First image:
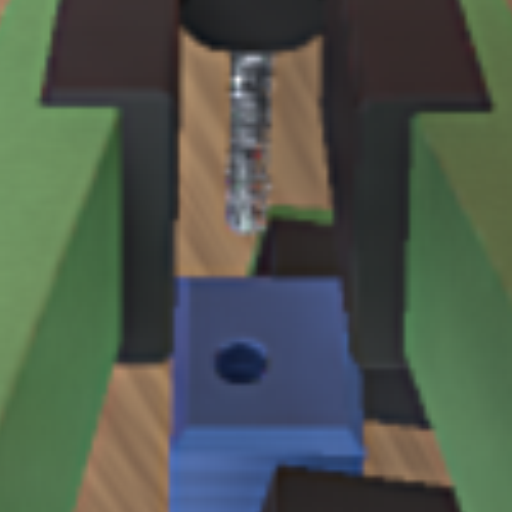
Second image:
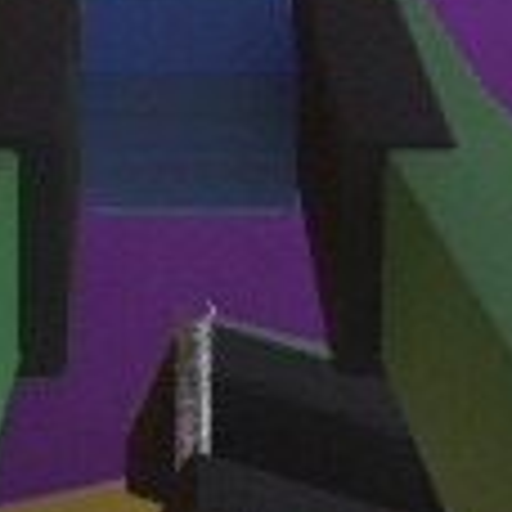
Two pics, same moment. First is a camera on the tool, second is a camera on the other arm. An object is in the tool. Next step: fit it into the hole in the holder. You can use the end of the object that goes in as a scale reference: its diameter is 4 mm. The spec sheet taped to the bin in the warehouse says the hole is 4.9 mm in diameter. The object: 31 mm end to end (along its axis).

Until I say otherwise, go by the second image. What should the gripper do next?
It's lined up and straight, so push it straight in.
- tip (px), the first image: (246, 219)
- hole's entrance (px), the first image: (241, 361)
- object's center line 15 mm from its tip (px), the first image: (250, 101)
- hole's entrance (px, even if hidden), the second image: (197, 153)
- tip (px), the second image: (195, 308)
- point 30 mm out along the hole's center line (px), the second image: (194, 385)
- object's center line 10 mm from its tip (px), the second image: (194, 383)
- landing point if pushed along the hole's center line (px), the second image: (197, 153)
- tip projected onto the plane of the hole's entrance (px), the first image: (241, 361)
